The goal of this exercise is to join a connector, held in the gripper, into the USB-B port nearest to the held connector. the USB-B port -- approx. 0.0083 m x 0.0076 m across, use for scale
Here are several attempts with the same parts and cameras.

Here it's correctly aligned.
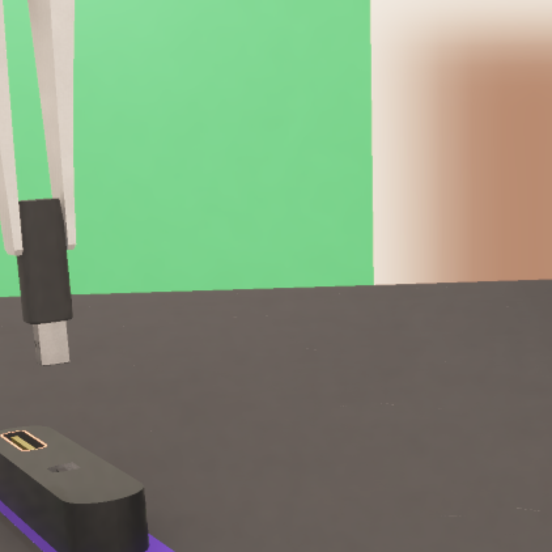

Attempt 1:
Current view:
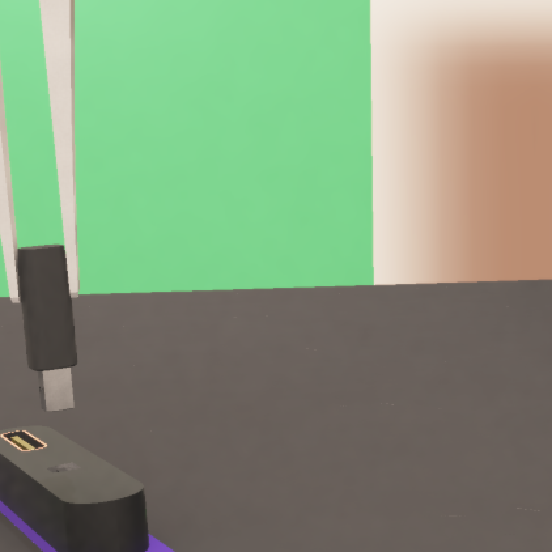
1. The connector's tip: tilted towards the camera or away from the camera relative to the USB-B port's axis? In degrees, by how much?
0°
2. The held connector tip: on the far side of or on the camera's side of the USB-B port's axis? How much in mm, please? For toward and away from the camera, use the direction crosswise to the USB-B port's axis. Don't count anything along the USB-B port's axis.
far side, 0.1 mm
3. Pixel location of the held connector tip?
(57, 408)
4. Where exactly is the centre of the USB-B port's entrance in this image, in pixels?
(63, 467)
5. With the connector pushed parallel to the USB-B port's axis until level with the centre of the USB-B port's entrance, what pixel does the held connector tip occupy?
(63, 467)
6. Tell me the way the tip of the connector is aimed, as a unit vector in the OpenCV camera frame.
[0.07, 0.99, 0.10]
